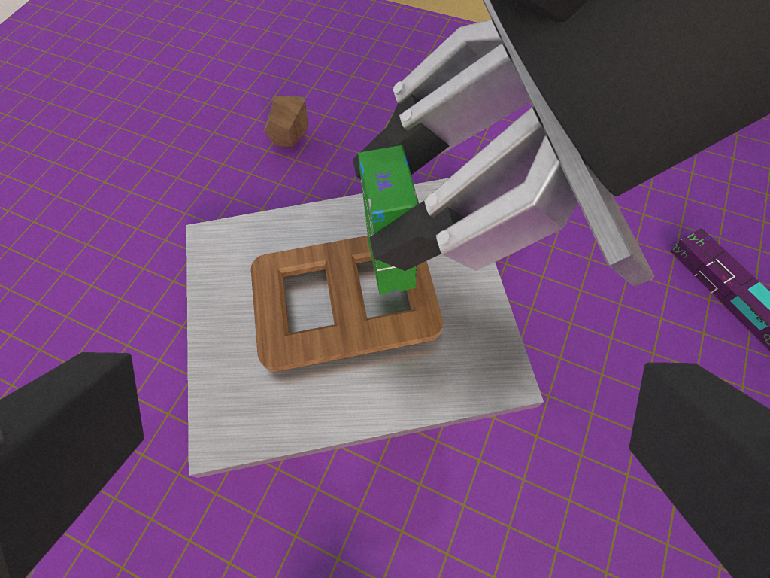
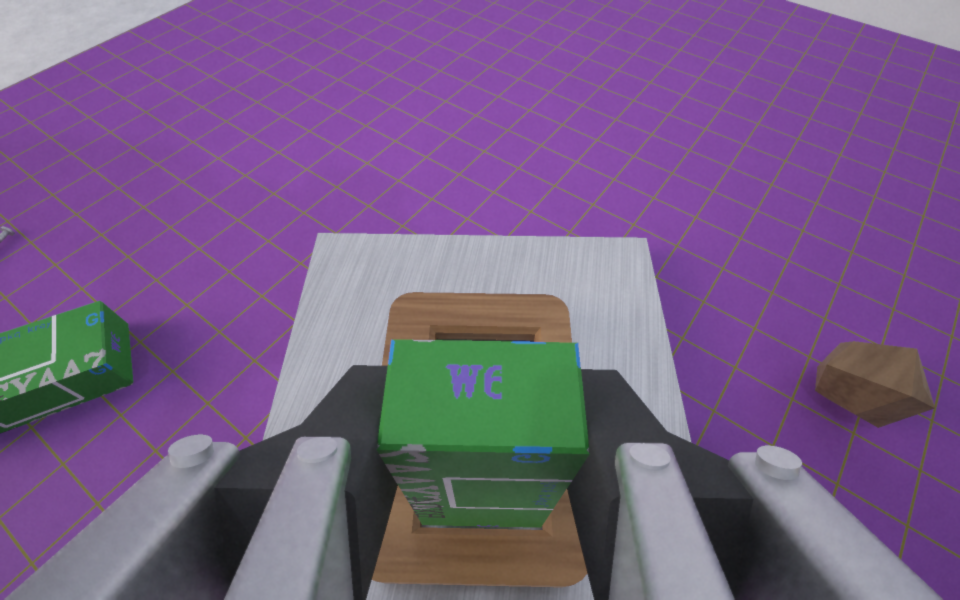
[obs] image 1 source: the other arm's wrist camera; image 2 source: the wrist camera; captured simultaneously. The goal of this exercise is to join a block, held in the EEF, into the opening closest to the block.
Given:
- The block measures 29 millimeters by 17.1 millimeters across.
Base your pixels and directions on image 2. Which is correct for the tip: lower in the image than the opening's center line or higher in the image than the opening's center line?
Lower
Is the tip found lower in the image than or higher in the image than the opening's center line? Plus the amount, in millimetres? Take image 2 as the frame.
5 mm lower
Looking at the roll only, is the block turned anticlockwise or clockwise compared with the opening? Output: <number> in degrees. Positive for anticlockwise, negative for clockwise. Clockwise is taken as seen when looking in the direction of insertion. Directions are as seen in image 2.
0
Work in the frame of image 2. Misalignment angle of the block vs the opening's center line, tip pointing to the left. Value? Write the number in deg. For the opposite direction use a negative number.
0
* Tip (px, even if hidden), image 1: [391, 265]
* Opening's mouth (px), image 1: [382, 281]
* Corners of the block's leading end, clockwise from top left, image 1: [370, 244], [401, 239], [413, 287], [380, 294]
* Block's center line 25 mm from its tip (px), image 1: [390, 237]
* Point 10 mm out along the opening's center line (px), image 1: [382, 272]
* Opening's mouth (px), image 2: [482, 484]
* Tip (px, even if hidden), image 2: [482, 490]
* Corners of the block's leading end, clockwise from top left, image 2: [430, 457], [535, 459], [537, 525], [425, 522]
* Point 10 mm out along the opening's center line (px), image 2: [482, 475]
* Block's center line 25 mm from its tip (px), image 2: [482, 463]
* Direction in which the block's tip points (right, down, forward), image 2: [0.00, 0.55, 0.84]
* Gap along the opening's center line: 15 mm
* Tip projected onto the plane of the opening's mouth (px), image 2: [482, 502]
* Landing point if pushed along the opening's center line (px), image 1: [392, 280]
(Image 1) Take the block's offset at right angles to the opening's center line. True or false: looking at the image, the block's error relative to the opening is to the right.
True
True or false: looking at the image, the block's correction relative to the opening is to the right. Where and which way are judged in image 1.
False
